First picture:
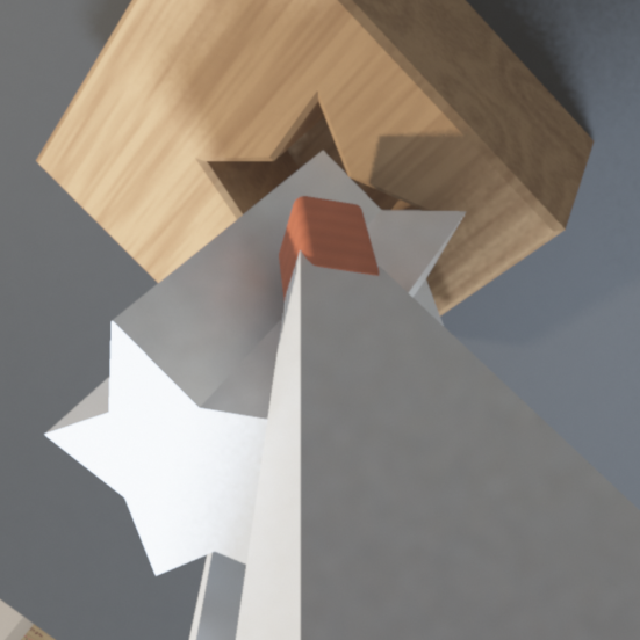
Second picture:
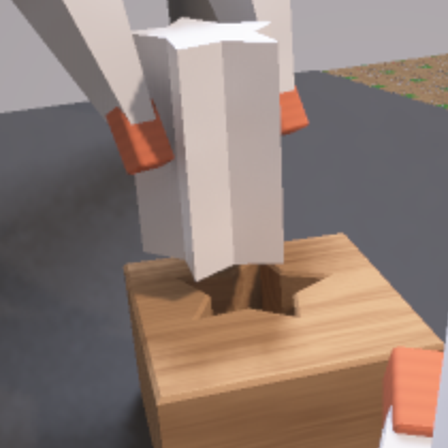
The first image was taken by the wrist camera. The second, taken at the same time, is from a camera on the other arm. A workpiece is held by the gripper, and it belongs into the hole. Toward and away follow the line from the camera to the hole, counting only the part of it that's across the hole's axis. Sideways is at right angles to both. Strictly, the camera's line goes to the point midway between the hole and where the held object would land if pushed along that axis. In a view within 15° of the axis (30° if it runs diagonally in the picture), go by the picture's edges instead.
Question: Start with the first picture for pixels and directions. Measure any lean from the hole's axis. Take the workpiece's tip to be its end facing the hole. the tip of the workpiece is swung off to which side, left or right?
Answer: right
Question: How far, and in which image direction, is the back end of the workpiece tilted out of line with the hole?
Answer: 3° to the left
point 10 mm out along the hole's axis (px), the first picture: (281, 244)
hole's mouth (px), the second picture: (252, 287)
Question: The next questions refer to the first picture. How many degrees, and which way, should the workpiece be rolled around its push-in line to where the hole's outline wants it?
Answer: 26° clockwise.
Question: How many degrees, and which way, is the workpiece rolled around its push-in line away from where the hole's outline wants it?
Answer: 26° counterclockwise.
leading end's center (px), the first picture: (358, 268)
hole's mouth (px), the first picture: (303, 220)
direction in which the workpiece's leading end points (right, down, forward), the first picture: [0.49, -0.52, 0.70]
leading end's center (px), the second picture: (220, 247)
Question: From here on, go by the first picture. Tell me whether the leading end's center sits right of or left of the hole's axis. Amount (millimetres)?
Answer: 12.6 mm right
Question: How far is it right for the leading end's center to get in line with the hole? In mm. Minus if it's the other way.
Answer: -12.6
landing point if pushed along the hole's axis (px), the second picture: (222, 272)
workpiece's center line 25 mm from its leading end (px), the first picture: (297, 340)
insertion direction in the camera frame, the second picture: [0.00, 0.91, 0.42]
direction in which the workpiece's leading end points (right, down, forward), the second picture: [-0.03, 0.89, 0.46]
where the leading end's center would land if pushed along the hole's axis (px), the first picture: (372, 249)
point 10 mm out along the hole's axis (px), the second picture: (250, 252)
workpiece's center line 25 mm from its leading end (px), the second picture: (214, 161)
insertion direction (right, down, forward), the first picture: [0.45, -0.55, 0.70]
